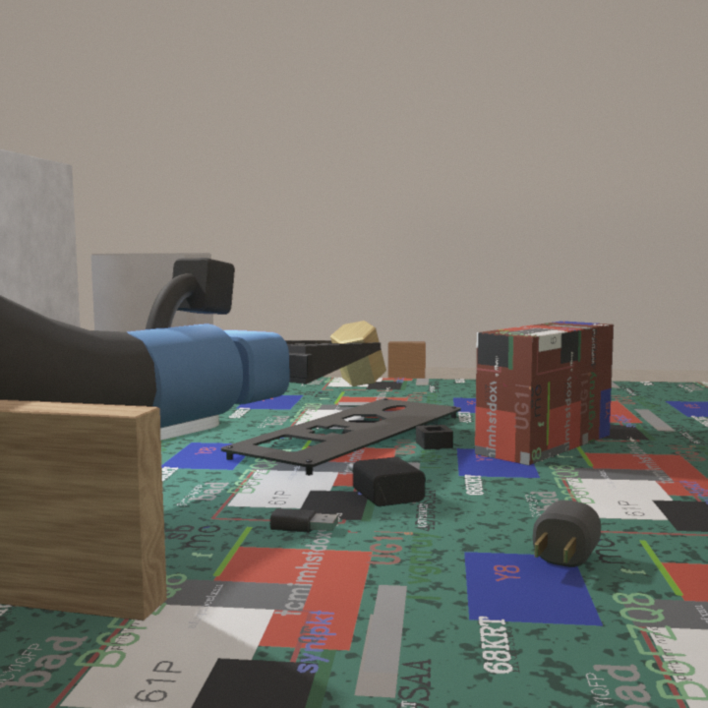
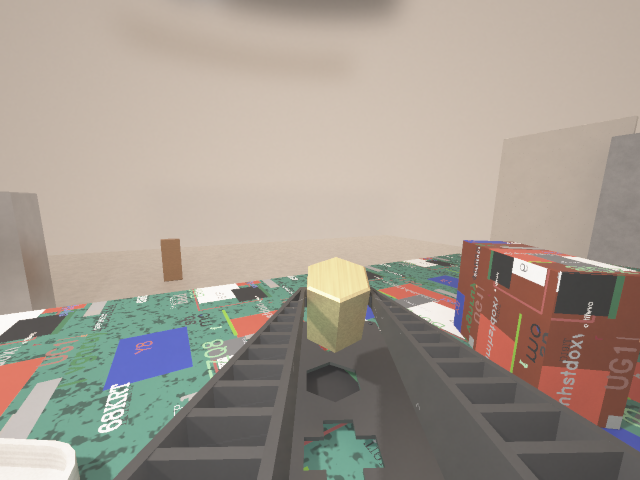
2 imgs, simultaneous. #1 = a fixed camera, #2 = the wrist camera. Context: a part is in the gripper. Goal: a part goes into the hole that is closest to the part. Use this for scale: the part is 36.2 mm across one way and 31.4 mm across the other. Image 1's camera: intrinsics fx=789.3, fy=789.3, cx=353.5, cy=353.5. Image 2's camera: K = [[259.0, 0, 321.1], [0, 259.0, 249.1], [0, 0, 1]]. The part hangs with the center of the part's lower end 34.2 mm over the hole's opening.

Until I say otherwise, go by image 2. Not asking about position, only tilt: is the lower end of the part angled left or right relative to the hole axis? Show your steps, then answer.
Lower end at (333, 327)
30 mm back along its center line: (336, 291)
If it were straight, that would be at (334, 280)
The difference has a component of 2.0 px right
At about 1.77 px/mm, that's 2.0 / 1.77 = 1.1 mm
Its top leans asin(1.1 / 30) = 2° that way, so its lower end points left
=> Left

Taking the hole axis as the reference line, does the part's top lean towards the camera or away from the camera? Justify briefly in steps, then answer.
If it were straight, the part would be seen about 63° from end-on
It's seen about 39° from end-on
Its top leans 63 - 39 = 24° towards the camera, so its lower end points away from the camera
=> Towards

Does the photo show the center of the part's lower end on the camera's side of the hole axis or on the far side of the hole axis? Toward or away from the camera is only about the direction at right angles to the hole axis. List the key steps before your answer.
Image 2: lower end at (333, 327), hole at (332, 379)
Image 1: lower end at (364, 375), hole at (363, 418)
Let g be the gap along the axis, d the offset away from image 2's camera, and s the offset to the right in image 2
s ≈ -0.3 mm
In image 2 it looks 28.3 mm out along the axis: 0.8 g + 0.6 d = 28.3
In image 1 it looks 0.8 mm across the axis (right is positive): 0.64 d + 0.77 s = 0.8
Solving: g = 34.2 mm, d = 1.6 mm
=> Far side
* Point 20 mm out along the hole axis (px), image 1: (363, 393)
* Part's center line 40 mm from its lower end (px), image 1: (352, 331)
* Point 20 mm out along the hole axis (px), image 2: (333, 350)
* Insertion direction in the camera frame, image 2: [-0.02, 0.98, 0.18]
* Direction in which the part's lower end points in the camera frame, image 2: [-0.03, 0.83, 0.56]
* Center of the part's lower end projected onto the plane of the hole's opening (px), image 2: (331, 378)
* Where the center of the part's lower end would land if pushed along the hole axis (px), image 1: (364, 417)
